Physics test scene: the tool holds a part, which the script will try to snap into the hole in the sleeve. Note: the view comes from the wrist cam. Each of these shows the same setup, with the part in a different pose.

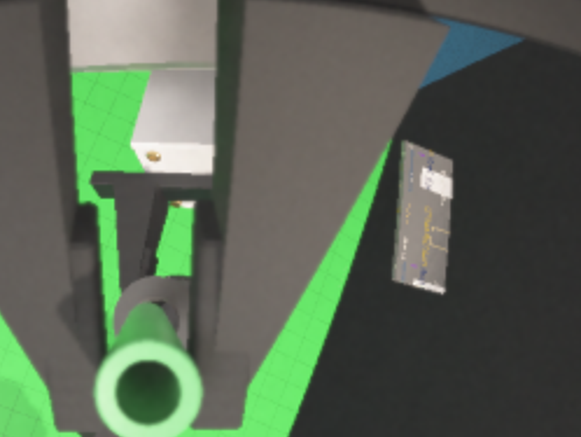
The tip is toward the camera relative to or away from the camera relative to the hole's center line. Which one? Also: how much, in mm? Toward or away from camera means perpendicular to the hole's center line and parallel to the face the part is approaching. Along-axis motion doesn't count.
toward, 1.7 mm
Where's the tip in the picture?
(147,322)

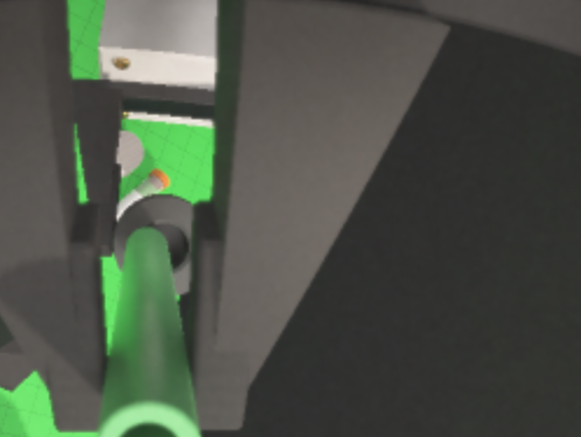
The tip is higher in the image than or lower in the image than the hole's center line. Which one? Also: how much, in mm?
lower, 0.1 mm
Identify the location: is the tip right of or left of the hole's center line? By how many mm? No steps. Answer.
left, 4.4 mm
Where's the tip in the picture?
(146,247)

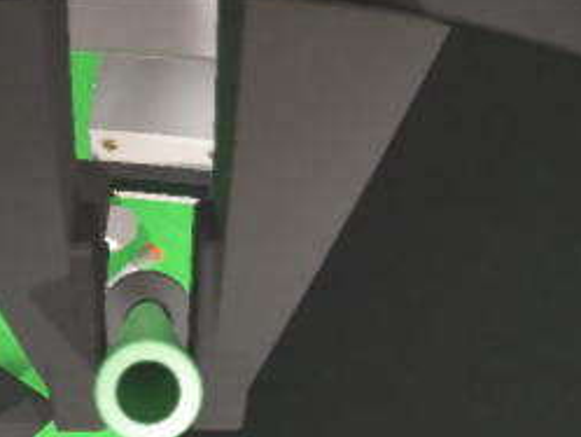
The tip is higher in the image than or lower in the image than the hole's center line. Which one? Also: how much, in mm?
0.0 mm
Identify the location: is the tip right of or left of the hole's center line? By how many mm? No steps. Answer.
0.0 mm
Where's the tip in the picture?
(147,322)

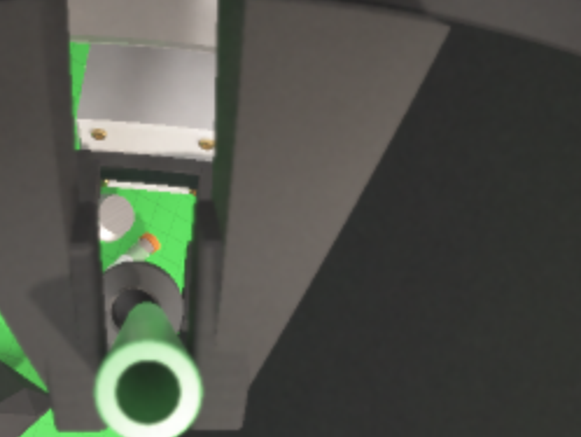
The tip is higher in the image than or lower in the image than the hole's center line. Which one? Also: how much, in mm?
lower, 2.4 mm
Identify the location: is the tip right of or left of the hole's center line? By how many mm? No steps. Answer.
right, 3.4 mm
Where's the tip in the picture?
(147,322)

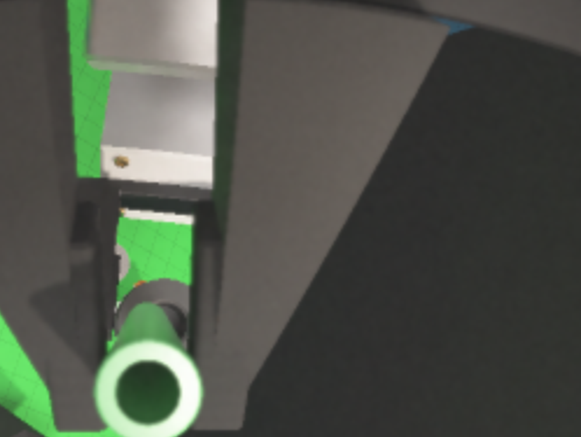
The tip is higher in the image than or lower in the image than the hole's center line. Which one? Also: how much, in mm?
higher, 0.4 mm
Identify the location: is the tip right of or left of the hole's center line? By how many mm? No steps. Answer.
left, 5.1 mm
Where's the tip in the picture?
(147,322)

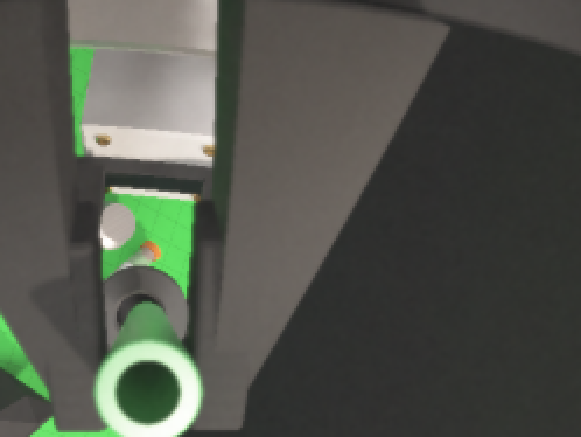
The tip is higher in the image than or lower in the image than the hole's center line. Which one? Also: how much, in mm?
lower, 1.2 mm
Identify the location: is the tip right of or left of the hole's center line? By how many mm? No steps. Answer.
right, 2.0 mm
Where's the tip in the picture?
(147,322)

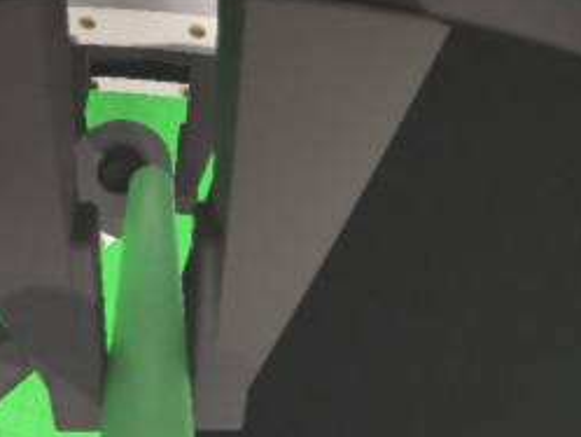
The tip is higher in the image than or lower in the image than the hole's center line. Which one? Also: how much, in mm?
lower, 5.2 mm
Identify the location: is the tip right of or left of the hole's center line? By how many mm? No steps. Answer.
right, 7.3 mm
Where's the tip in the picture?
(151,186)
